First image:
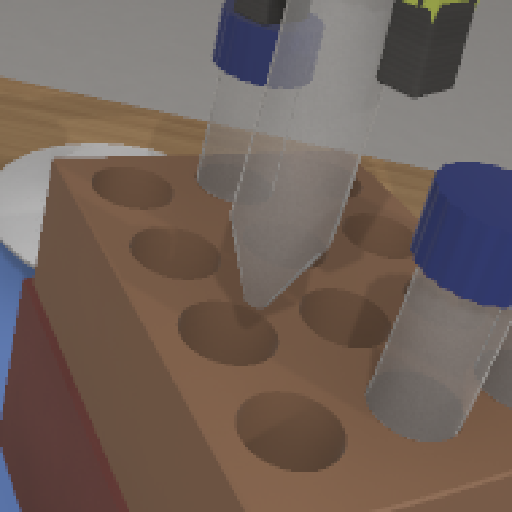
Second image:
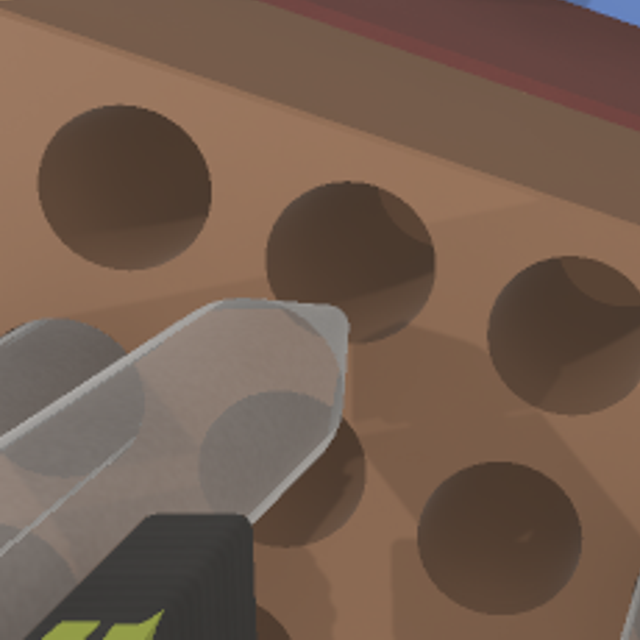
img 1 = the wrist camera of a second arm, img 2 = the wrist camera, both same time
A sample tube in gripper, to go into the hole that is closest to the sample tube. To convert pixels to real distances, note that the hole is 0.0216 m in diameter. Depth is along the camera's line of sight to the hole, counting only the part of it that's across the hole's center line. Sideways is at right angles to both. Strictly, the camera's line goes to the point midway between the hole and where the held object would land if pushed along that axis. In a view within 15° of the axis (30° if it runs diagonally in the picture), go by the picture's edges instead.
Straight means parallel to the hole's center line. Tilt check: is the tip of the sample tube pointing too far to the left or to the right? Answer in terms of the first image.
left
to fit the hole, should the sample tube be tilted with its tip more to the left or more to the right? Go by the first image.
right
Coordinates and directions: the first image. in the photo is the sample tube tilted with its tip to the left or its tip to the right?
left
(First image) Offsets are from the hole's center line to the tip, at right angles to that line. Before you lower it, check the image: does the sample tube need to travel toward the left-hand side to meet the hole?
Yes
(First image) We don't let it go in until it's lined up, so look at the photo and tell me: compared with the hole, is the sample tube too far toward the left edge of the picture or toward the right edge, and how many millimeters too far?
Toward the right edge, 3.6 mm
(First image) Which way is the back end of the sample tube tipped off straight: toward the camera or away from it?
The back end is tipped toward the camera.
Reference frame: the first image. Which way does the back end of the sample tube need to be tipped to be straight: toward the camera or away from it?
The back end needs to be tipped away from the camera.
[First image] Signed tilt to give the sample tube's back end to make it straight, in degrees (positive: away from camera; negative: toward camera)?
+2°
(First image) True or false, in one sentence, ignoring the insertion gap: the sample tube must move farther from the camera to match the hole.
False, it must not move farther from the camera.
